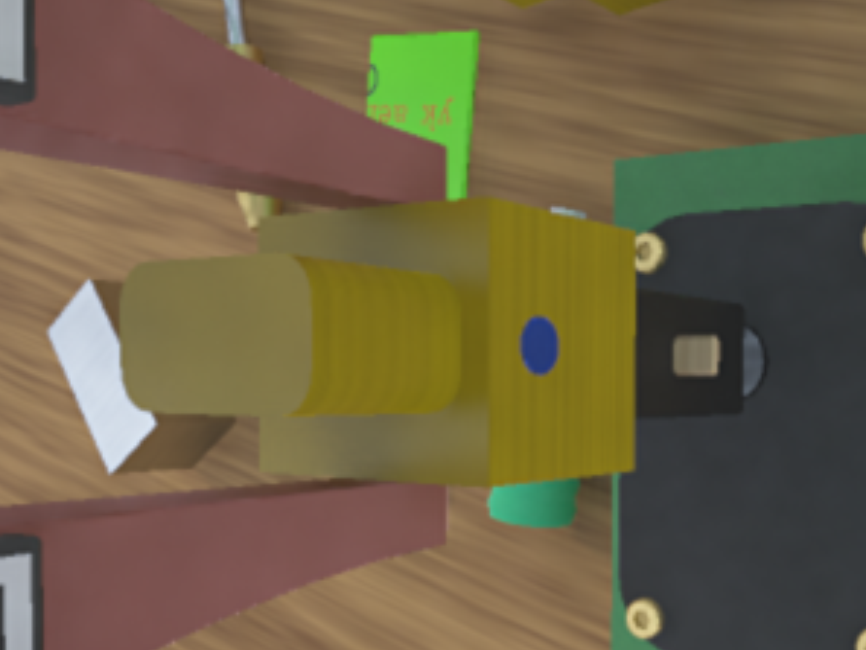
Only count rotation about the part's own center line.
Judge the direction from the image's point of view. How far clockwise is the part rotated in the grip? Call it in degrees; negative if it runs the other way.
0
